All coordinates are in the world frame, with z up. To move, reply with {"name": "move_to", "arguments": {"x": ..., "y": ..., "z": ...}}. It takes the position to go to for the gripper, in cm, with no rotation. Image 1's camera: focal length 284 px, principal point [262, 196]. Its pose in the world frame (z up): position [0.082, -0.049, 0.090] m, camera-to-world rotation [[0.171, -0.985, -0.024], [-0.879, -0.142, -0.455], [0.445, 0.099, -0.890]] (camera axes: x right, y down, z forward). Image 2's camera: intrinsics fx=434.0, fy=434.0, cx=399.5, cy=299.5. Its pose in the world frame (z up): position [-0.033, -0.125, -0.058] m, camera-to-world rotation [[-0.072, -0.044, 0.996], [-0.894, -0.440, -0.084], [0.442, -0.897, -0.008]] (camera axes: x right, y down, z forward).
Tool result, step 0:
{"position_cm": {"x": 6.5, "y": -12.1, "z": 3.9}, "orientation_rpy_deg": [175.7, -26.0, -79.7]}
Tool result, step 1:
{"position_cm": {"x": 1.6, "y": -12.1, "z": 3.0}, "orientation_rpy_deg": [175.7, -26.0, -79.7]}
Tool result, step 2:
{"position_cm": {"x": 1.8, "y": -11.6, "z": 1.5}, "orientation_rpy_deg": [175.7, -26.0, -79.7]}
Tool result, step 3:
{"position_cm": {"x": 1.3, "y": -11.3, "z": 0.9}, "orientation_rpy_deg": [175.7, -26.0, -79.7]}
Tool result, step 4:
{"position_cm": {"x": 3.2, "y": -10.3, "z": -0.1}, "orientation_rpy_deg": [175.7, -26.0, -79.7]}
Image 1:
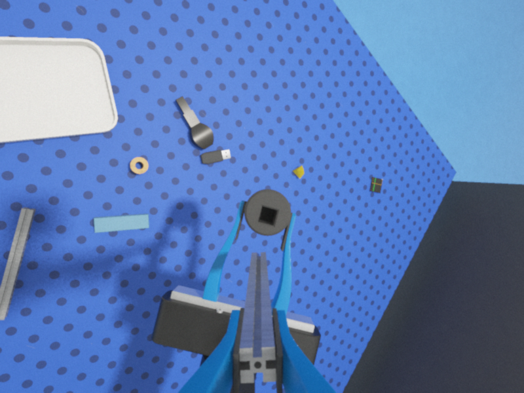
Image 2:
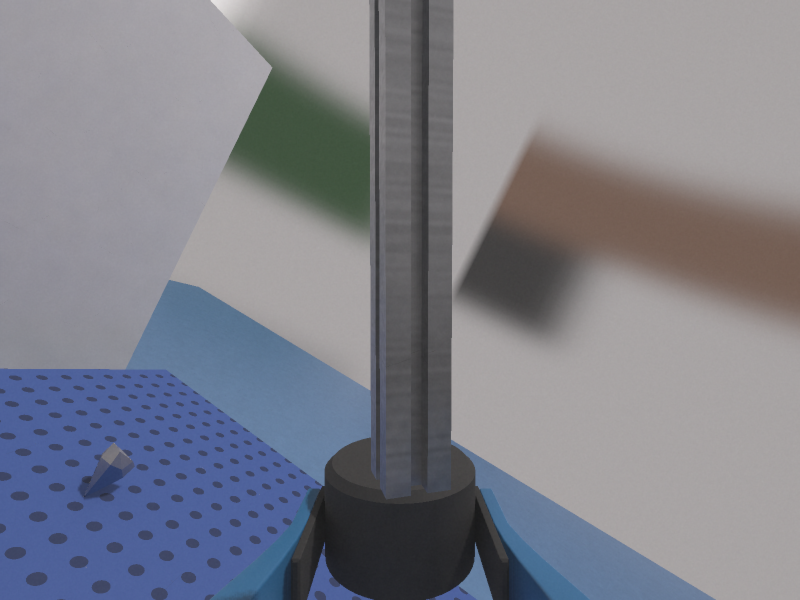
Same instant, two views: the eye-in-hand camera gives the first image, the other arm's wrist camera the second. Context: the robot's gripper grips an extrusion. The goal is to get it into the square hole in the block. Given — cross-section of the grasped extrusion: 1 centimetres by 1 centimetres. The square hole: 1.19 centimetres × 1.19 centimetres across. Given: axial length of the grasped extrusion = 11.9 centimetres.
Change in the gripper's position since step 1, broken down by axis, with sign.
{"x": 1.6, "y": 1.8, "z": -3.1}
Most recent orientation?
[175.7, -26.0, -79.7]
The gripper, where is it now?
{"x": 3.2, "y": -10.3, "z": -0.1}
